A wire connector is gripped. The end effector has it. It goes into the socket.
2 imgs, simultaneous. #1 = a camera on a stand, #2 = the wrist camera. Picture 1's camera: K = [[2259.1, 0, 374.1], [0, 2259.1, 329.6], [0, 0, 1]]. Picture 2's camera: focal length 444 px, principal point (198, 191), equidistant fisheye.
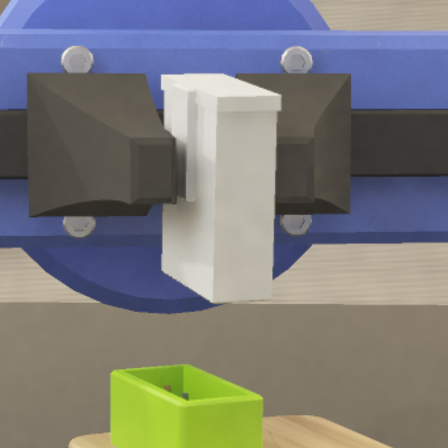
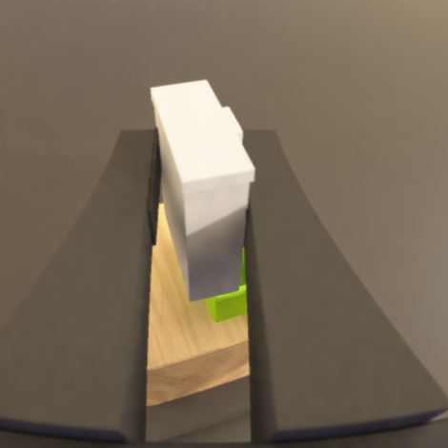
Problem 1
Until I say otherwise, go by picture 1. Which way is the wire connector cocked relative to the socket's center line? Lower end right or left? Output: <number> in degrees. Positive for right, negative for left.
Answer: -1
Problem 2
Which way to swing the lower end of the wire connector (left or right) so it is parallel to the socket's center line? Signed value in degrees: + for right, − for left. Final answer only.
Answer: 1
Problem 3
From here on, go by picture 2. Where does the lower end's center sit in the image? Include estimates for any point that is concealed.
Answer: (199, 250)
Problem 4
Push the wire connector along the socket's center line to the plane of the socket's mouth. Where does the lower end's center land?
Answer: (199, 283)
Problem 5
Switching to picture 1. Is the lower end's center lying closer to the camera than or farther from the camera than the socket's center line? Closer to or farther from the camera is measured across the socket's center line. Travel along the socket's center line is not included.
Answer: Farther
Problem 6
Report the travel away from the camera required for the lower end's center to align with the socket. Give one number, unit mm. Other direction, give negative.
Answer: -10
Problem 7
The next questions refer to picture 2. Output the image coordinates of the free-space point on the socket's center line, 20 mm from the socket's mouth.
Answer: (226, 181)
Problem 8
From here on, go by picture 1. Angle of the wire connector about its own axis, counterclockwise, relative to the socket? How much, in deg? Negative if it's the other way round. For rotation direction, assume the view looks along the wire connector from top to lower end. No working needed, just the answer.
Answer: -5
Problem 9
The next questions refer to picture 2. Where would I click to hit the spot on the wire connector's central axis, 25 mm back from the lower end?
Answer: (196, 140)
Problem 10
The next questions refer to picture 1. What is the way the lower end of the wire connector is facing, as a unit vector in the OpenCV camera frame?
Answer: [-0.04, 0.97, 0.23]
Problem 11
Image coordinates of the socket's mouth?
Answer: (185, 382)
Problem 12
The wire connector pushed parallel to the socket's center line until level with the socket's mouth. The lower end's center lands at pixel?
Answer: (215, 368)
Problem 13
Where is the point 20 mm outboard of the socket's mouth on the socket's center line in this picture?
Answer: (185, 236)
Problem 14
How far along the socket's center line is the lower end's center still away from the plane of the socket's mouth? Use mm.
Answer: 12 mm
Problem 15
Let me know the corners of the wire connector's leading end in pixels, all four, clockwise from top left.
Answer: (161, 272), (218, 269), (271, 301), (212, 304)
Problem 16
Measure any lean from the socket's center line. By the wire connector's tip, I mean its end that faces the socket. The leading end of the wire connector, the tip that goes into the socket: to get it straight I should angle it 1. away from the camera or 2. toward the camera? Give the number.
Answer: 2
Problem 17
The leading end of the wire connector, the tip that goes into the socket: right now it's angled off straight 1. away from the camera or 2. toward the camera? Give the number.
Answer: 1
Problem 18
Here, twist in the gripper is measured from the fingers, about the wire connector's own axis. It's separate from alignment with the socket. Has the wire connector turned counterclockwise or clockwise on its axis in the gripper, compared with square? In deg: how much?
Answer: Counterclockwise, 14°
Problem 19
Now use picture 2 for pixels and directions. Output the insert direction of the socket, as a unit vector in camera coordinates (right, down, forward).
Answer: [0.01, 0.68, 0.74]
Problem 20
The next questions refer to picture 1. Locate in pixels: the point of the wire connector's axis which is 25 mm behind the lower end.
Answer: (219, 107)
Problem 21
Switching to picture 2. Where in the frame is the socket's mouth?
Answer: (222, 245)
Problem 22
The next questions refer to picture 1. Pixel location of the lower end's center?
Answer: (215, 286)
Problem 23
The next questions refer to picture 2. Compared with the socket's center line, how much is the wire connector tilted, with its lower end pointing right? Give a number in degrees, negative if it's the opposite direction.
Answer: 1
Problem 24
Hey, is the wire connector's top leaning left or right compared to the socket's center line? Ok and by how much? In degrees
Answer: Left, 1°
